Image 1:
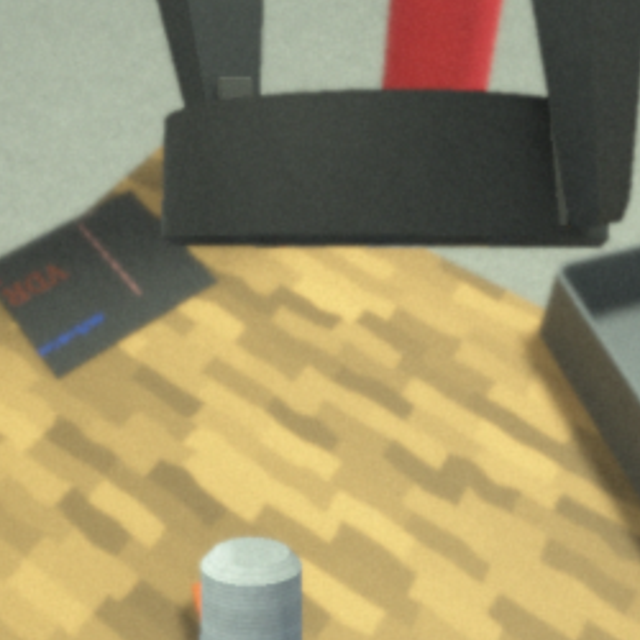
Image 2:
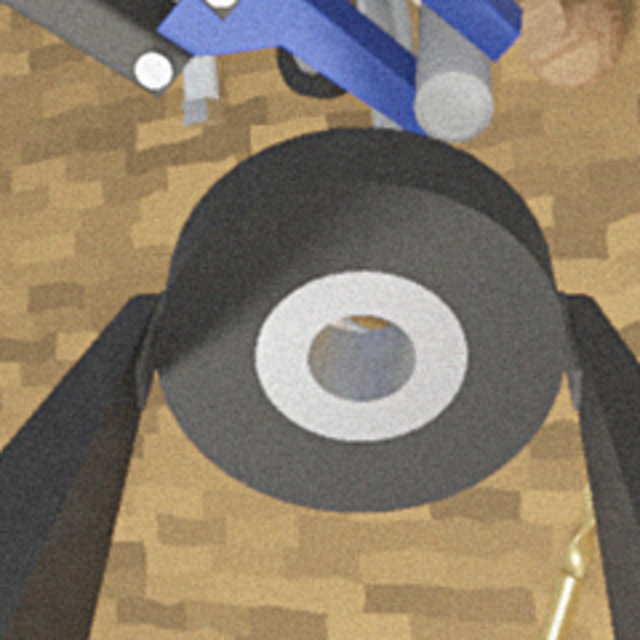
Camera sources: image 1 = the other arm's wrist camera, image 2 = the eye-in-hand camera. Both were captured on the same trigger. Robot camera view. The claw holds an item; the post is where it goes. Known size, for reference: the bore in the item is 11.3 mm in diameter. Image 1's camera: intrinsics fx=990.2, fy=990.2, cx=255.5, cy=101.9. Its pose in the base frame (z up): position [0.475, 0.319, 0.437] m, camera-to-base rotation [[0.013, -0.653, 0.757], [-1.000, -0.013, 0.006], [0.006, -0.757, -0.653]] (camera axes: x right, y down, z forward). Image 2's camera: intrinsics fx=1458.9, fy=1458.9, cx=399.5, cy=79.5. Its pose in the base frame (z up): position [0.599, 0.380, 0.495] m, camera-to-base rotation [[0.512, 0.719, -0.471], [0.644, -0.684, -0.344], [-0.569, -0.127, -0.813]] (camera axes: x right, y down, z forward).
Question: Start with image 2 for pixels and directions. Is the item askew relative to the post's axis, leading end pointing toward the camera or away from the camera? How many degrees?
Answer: toward, 3°

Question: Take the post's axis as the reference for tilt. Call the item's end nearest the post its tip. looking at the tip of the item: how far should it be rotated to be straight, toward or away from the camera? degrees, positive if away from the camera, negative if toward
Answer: +3°

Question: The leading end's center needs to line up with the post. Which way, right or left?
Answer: right

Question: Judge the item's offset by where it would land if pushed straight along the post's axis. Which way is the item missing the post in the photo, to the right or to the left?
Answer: It's missing it to the left.

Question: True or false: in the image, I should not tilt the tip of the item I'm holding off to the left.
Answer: True

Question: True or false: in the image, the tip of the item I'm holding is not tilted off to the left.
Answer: False

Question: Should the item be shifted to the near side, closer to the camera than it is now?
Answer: Yes

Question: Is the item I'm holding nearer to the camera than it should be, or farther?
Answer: It's farther than it should be.
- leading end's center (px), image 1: [379, 247]
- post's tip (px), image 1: [251, 551]
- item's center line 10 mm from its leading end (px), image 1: [378, 144]
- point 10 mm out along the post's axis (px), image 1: [251, 445]
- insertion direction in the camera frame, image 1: [0.00, 1.00, -0.07]
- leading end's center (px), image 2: [361, 290]
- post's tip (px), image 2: [453, 111]
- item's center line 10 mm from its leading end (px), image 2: [361, 346]
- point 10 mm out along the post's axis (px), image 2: [454, 147]
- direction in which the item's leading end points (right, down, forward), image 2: [-0.03, -0.46, 0.89]
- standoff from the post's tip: 29 mm
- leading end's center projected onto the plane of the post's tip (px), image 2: [374, 165]
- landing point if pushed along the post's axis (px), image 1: [382, 562]

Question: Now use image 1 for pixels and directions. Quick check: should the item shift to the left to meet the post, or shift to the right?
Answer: It should shift to the left.

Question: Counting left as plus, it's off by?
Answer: -13 mm
